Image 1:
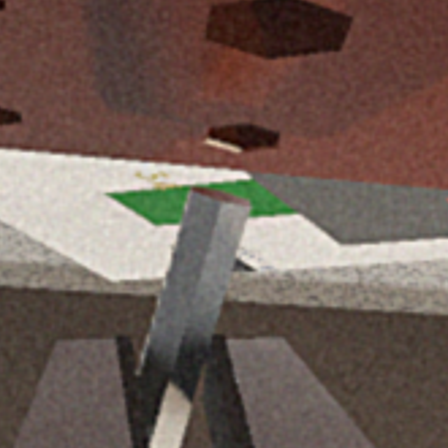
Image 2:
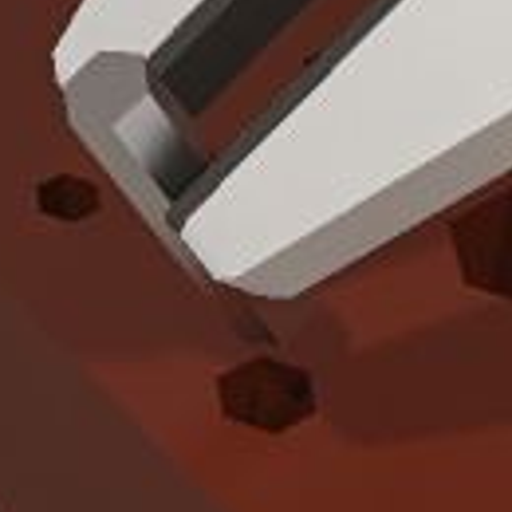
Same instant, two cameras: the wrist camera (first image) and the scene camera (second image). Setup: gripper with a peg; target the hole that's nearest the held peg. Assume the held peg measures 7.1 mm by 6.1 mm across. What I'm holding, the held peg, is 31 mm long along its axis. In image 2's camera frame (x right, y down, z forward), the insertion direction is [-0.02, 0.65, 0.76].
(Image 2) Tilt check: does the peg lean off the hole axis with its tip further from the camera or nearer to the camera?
Further
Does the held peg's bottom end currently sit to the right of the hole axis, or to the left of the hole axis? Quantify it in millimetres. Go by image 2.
0 mm
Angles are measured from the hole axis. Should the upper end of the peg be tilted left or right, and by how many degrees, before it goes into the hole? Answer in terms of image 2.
Right, 26.7 degrees
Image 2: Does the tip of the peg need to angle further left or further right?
Further left
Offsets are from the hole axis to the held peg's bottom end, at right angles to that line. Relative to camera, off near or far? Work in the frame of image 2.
Far
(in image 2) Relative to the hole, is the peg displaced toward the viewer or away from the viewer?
Away from the viewer
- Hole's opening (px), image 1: (244, 138)
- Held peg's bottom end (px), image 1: (220, 196)
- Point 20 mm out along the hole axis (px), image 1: (228, 326)
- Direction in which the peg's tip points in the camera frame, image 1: [0.25, -0.92, -0.29]
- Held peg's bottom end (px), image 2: (274, 307)
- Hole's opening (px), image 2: (267, 392)
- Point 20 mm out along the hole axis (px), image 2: (294, 211)
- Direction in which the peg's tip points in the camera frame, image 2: [0.46, 0.47, 0.75]
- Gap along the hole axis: 7 mm
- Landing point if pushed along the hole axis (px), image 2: (265, 368)
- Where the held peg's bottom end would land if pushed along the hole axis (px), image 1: (226, 131)
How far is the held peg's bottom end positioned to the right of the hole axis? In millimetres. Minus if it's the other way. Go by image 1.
-2
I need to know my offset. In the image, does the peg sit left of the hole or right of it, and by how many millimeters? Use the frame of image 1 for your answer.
Left of it, 2 mm
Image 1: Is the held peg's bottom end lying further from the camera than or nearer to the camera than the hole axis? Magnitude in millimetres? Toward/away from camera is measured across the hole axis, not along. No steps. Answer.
Nearer, 2 mm
